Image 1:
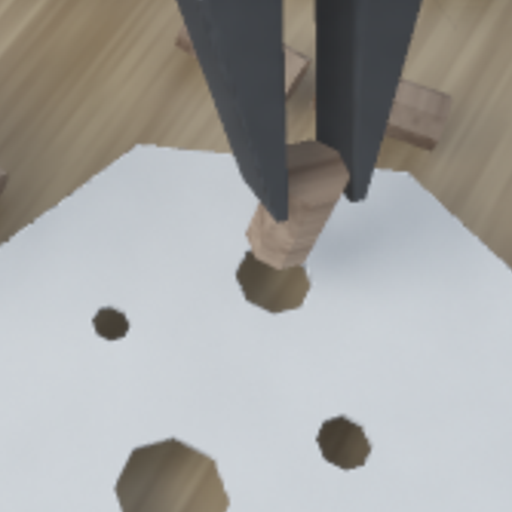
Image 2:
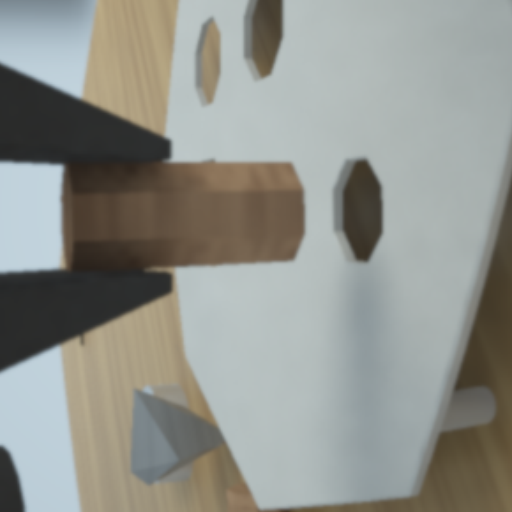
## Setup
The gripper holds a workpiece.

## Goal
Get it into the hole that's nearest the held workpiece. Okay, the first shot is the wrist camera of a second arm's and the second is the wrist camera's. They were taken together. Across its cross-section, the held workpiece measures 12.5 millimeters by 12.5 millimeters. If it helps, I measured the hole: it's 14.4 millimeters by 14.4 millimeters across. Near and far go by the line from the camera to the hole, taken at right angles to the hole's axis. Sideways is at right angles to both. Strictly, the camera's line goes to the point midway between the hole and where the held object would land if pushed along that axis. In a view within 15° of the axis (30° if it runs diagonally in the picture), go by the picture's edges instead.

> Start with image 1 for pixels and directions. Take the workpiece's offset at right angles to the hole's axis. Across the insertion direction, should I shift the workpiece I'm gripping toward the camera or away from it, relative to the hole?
I should shift it toward the camera.
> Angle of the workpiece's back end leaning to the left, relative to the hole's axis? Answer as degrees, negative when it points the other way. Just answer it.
-1
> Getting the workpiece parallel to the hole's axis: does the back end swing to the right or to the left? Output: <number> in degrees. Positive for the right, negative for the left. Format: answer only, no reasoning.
-1
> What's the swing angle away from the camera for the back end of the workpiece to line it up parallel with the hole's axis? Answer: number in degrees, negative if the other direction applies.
-1
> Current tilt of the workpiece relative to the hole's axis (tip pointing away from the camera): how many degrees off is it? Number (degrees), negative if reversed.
-1
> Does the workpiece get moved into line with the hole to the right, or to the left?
right
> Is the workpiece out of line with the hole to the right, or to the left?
left
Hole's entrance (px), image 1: x=273, y=277
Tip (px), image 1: x=279, y=238
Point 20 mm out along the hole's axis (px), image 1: x=294, y=235
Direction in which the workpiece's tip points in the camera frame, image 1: [-0.04, 0.54, 0.84]
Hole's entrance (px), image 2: x=355, y=210
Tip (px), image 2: x=284, y=211
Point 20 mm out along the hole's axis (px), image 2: x=217, y=211
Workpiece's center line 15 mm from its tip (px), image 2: x=170, y=214
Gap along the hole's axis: 12.0 mm
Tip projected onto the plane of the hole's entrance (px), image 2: x=367, y=210
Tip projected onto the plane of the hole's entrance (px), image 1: x=267, y=263
